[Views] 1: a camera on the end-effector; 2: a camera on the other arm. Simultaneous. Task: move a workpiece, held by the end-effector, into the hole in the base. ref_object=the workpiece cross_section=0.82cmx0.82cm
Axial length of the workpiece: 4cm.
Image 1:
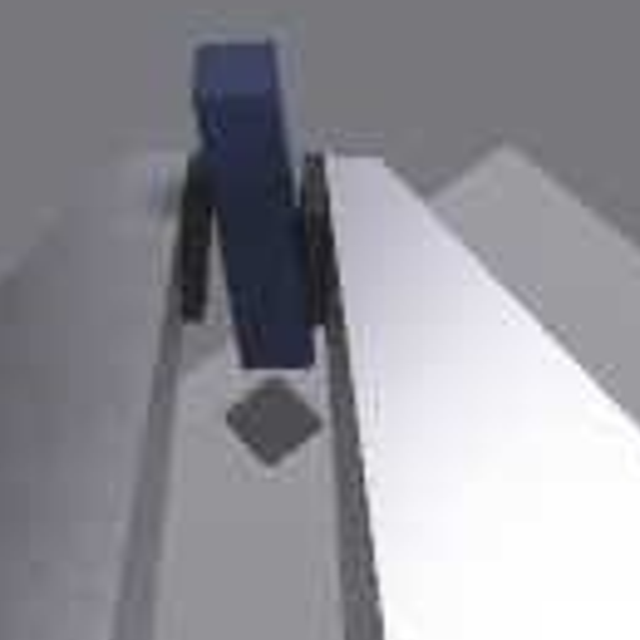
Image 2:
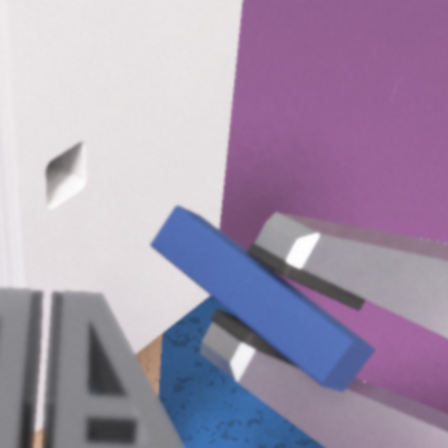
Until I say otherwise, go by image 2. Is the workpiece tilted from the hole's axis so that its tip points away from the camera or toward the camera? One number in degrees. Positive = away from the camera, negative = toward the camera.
+7

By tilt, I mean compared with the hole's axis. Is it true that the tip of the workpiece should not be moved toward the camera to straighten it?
No

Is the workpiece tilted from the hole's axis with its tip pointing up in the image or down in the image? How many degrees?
Up, 8 deg

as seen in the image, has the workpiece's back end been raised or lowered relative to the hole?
it's been lowered.

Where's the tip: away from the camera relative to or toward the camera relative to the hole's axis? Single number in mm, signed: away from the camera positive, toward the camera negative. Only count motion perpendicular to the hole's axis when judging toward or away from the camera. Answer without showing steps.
+3.4

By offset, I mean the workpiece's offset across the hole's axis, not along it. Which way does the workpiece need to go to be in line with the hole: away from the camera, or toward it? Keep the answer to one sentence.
It needs to go toward the camera.
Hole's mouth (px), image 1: (271, 420)
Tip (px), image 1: (278, 339)
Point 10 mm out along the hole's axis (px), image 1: (273, 375)
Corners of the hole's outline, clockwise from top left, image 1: (218, 415), (275, 372), (325, 425), (268, 470)
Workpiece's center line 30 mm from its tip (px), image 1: (245, 142)
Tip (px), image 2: (175, 230)
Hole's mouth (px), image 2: (66, 175)
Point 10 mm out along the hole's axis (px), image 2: (108, 198)
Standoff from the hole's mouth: 22.7 mm
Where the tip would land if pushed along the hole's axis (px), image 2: (77, 177)
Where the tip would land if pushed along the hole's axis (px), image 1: (274, 446)

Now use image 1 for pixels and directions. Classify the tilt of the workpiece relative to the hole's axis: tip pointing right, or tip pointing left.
Right

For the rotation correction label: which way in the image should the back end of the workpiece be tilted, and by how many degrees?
Right, 8°

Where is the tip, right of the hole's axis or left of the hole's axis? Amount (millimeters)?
Right, 0.4 mm
